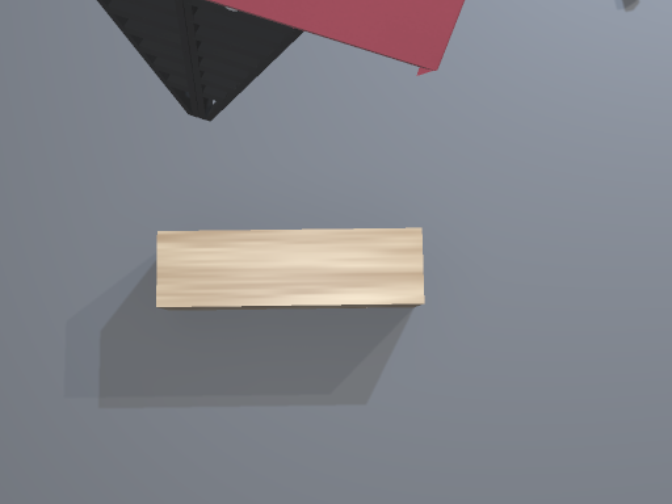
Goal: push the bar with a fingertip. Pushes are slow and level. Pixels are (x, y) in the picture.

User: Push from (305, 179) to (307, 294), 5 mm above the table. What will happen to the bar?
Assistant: It slides, and turns clockwise by about 25° (seen from above).
